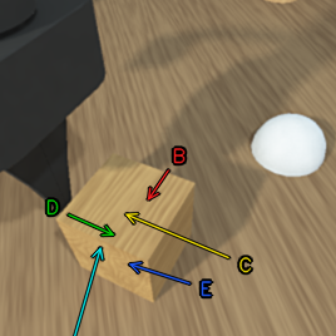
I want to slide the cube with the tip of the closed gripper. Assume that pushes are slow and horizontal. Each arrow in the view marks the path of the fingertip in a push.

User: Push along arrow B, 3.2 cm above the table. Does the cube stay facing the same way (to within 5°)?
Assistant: Yes.
